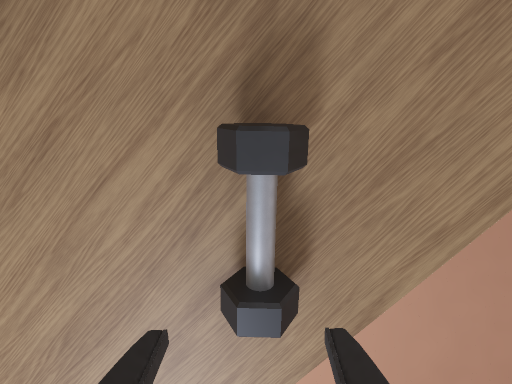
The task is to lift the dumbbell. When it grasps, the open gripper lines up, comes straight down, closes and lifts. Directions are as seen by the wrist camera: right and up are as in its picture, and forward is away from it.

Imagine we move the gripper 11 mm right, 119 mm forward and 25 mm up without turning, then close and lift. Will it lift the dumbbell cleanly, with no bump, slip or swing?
Yes

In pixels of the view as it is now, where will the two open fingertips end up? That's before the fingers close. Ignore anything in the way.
(226, 233) and (303, 231)
